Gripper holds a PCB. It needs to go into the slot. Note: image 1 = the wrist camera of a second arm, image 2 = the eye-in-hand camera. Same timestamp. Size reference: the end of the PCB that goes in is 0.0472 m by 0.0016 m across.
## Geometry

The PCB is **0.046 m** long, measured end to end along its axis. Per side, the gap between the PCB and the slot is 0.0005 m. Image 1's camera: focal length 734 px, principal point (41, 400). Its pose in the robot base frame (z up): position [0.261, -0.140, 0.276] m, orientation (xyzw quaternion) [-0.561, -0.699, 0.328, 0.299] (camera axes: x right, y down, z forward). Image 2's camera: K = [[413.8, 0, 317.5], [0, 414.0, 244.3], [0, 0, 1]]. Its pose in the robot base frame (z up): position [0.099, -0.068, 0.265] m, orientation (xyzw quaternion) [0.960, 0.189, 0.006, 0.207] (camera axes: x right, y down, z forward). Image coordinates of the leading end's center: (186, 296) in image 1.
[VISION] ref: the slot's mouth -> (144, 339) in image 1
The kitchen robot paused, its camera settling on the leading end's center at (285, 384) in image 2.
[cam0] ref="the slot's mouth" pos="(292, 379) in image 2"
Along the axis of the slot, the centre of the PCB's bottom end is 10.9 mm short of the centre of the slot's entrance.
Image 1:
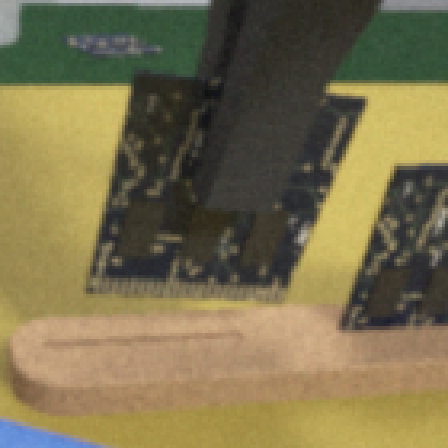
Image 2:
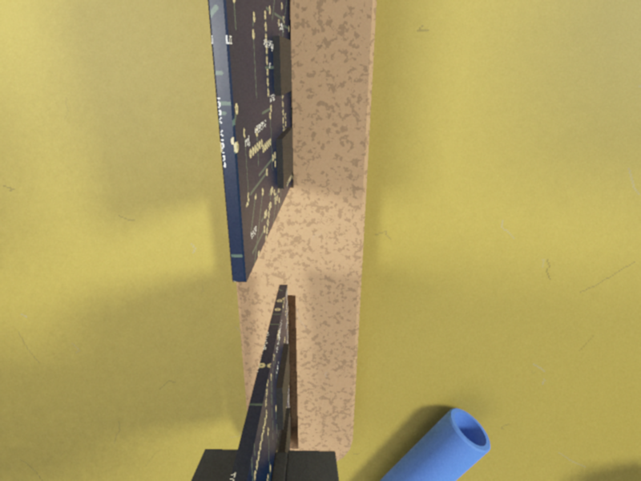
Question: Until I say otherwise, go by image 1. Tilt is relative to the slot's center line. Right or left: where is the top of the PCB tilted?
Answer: right
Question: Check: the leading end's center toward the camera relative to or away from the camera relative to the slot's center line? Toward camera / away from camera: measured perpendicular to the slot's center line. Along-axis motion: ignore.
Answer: away
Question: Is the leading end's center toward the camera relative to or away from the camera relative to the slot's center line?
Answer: away
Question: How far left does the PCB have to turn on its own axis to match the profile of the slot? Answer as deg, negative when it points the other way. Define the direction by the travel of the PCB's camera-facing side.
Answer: 0
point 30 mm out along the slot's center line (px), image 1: (164, 217)
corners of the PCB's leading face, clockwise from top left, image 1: (86, 290), (277, 299), (280, 302), (88, 294)
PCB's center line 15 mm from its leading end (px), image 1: (206, 236)
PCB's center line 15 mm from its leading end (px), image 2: (278, 436)
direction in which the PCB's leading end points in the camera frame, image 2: [0.01, -0.31, 0.95]
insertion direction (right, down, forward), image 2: [0.07, -0.40, 0.91]
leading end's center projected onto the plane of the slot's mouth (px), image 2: (291, 352)
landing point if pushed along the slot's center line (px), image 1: (178, 337)
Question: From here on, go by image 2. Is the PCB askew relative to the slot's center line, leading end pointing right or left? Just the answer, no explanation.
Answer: left
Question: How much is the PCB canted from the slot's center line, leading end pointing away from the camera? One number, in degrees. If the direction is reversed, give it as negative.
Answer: +6
